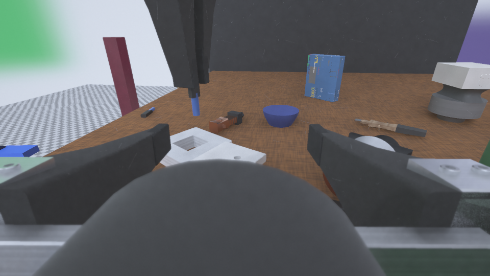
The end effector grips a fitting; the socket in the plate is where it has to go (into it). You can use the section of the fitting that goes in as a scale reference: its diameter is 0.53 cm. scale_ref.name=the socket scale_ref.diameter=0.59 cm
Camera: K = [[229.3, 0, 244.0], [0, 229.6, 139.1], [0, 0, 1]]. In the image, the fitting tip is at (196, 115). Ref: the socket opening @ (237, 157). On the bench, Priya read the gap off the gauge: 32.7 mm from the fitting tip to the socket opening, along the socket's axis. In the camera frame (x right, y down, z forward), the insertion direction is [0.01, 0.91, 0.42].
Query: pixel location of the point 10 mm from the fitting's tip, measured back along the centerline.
(195, 102)

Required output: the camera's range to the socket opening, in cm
18.1 cm

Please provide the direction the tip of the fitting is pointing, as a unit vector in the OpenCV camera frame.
[0.01, 0.91, 0.42]

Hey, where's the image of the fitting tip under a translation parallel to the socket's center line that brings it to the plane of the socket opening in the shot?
(200, 153)

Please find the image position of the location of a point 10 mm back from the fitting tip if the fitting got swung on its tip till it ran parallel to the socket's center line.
(195, 102)

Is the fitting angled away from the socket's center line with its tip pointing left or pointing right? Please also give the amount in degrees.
0°

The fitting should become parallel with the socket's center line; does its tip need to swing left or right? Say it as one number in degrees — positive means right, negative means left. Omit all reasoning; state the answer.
0

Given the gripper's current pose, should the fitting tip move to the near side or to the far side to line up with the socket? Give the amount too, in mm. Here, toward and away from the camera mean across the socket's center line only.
12 mm to the near side
